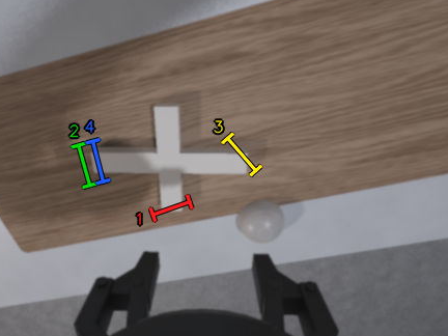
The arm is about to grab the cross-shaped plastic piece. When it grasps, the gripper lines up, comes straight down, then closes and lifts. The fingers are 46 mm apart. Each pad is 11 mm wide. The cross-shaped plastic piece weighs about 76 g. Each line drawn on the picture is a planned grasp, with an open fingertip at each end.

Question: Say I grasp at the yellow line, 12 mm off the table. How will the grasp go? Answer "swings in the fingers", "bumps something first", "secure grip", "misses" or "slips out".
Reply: slips out
